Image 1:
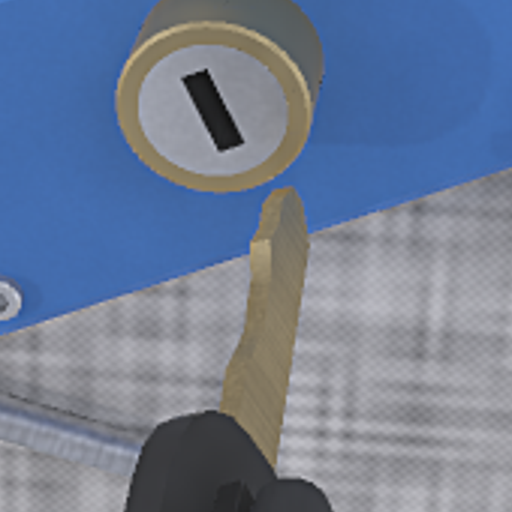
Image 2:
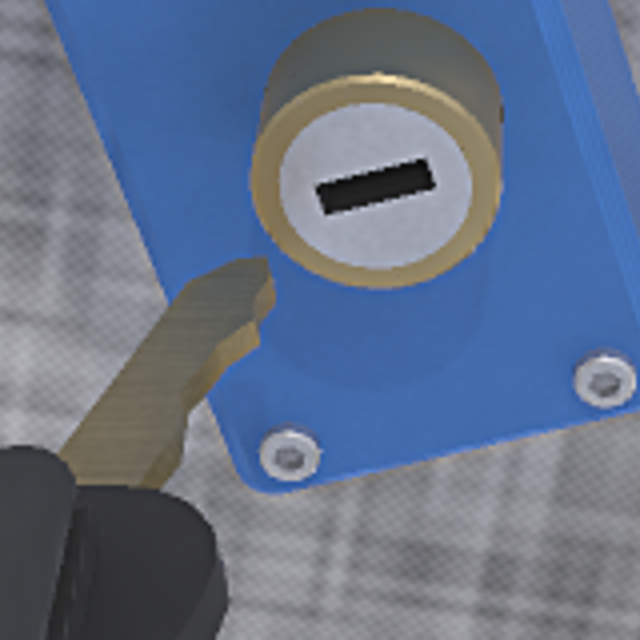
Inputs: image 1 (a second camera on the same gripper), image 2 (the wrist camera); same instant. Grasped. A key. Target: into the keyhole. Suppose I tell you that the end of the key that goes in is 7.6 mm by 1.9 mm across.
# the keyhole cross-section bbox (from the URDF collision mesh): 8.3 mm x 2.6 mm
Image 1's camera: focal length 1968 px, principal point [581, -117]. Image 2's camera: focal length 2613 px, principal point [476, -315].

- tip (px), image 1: [288, 196]
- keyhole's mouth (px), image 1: [213, 110]
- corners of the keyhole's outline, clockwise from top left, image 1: [180, 77], [207, 68], [245, 143], [219, 152]
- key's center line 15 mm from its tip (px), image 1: [266, 325]
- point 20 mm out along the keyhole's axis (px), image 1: [172, 229]
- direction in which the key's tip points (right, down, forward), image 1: [0.01, -0.62, 0.78]
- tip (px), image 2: [255, 269]
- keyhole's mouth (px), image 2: [375, 186]
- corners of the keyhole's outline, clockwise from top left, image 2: [313, 185], [426, 157], [437, 188], [325, 215]
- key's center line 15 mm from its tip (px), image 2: [170, 387]
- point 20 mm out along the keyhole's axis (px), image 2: [357, 357]
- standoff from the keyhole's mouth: 1.6 mm
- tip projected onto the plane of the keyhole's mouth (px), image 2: [257, 256]
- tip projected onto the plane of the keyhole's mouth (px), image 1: [290, 187]
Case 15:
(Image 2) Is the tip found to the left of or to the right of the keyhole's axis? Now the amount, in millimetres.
7.6 mm left
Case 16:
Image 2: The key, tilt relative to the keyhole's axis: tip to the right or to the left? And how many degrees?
16° right
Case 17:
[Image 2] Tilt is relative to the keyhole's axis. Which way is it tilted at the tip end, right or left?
right
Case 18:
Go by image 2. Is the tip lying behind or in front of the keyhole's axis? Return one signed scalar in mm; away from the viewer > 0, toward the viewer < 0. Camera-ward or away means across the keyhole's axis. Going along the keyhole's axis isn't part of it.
7.1
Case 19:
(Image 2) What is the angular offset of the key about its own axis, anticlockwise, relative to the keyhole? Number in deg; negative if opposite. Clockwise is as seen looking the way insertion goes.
-3
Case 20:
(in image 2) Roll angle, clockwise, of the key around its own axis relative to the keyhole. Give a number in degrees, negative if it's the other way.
3
